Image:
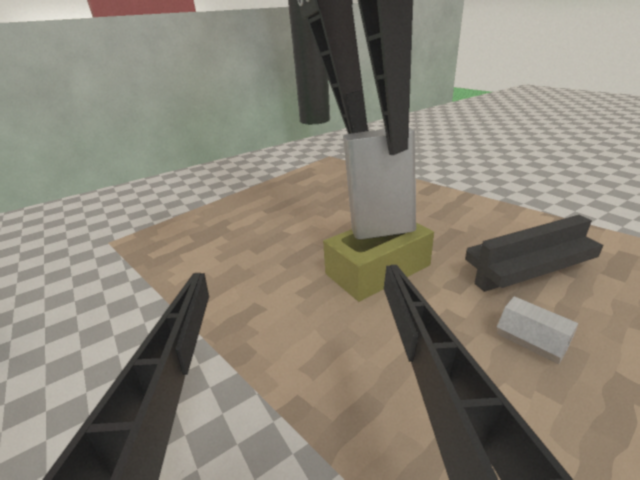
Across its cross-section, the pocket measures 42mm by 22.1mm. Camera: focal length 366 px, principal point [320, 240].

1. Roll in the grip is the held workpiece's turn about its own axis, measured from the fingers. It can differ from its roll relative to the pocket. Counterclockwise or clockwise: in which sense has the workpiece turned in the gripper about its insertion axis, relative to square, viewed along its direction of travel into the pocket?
Clockwise
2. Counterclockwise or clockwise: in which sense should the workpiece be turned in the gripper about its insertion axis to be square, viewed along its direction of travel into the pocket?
Counterclockwise
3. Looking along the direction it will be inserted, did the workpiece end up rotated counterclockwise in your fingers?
No
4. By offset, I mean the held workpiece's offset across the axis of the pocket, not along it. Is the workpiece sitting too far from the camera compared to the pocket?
Yes
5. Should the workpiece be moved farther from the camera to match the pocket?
No
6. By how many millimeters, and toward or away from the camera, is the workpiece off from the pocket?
5.4 mm away from the camera.
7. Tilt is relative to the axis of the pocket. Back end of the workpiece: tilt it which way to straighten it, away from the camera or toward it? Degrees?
Toward the camera, 5°
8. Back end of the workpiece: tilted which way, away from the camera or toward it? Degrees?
Away from the camera, 5°
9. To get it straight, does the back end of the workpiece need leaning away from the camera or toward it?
Toward the camera
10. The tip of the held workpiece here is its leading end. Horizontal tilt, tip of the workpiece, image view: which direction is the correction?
Left
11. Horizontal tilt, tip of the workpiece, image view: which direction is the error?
Right
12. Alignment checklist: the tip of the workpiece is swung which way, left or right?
right
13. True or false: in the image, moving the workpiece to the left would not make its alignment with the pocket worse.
True
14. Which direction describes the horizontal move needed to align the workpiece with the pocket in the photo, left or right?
Left
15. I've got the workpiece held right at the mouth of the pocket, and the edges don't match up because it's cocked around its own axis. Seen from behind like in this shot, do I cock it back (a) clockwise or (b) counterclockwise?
b
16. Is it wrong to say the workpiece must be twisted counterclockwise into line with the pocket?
No
